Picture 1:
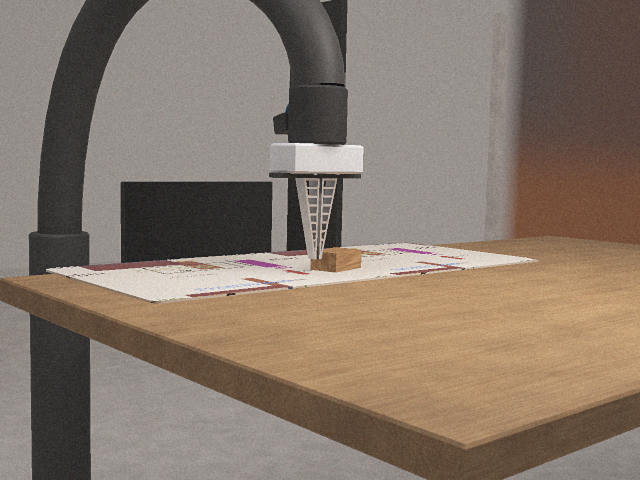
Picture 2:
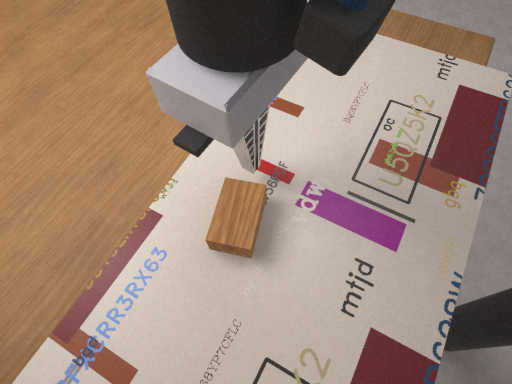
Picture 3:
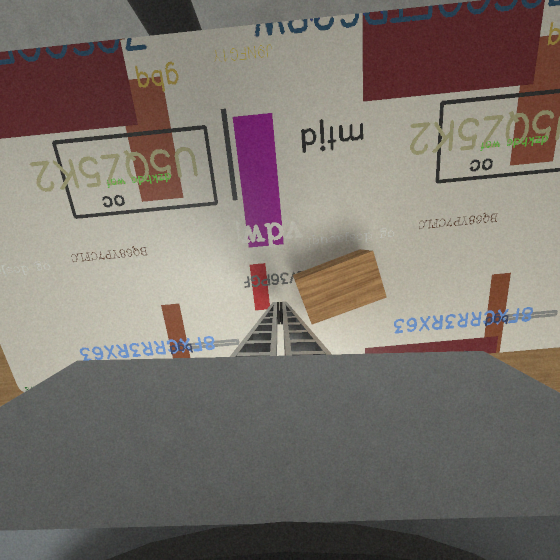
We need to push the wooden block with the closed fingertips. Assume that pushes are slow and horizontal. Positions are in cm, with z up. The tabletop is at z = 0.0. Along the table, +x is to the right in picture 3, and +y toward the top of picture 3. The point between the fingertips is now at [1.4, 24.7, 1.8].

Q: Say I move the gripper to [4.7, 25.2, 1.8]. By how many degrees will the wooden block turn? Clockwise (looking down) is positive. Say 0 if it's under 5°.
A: -7
